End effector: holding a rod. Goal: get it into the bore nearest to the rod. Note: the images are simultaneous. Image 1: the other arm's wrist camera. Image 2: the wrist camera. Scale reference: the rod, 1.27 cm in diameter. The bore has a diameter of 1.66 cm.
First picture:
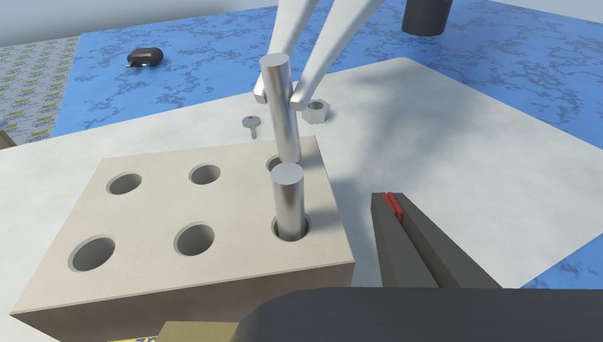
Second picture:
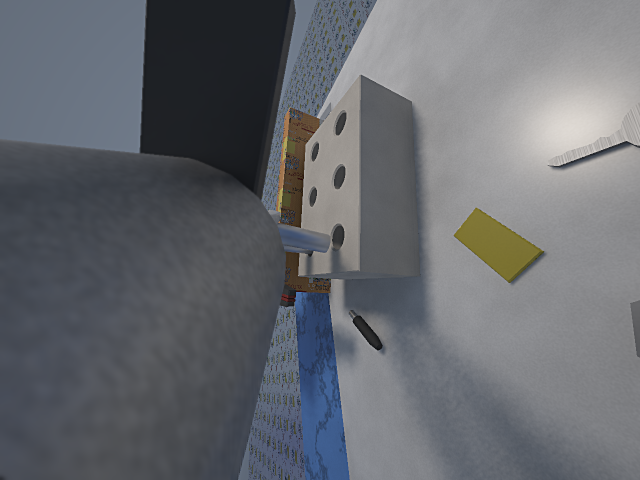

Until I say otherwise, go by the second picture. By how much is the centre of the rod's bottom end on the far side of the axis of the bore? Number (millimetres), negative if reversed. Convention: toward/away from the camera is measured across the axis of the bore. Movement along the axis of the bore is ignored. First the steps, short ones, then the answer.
The second picture: tip at (326, 243), bore at (336, 237)
The first picture: tip at (290, 156), bore at (282, 163)
Let g be the gap along the axis, d the offset away from the second picture's camera, and s the offset downward in the second picture
s ≈ 5.2 mm
In the second picture it looks 6.4 mm out along the axis: 0.87 g + 0.5 d - 0.01 s = 6.4
In the first picture it looks 3.9 mm out along the axis: 0.76 g - 0.64 d - 0.13 s = 3.9
Solving: g = 6.9 mm, d = 1.0 mm
Final answer: 1.0

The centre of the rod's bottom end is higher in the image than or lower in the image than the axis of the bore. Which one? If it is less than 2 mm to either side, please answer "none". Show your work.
Tip at (326, 243), bore at (336, 237)
Gap along the axis ≈ 6.9 mm
Pushed straight in, it lands at (334, 244)
Its miss has a component of 7.8 px down in the image
Scale that way ≈ 1.48 px/mm
Offset = 7.8 / 1.48 = 5.3 mm
Final answer: Lower

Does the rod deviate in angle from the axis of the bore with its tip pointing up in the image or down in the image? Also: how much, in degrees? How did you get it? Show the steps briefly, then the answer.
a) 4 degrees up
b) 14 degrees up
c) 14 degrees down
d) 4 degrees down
Tip at (326, 243)
20 mm back along its center line: (297, 237)
If it were straight, that would be at (298, 239)
The difference has a component of 2.1 px up in the image
At about 1.59 px/mm, that's 2.1 / 1.59 = 1.3 mm
Its back end leans asin(1.3 / 20) = 4° that way, so its tip points down in the image
Final answer: d

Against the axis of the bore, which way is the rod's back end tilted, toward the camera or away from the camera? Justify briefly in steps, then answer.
If it were straight, the rod would be seen about 62° from end-on
It's seen about 66° from end-on
Its back end leans 66 - 62 = 4° away from the camera, so its tip points toward the camera
Final answer: Away
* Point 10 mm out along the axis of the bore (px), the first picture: (281, 150)
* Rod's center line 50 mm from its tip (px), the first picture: (275, 71)
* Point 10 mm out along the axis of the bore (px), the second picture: (323, 235)
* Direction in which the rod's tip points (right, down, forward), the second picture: [0.90, 0.20, 0.38]
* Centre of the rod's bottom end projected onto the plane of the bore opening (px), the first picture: (291, 165)

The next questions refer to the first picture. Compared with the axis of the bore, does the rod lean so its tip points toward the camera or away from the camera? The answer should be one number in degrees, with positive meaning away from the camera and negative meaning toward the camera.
3

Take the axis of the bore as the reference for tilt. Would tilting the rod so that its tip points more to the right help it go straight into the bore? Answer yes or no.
no

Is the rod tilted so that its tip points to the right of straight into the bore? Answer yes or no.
yes
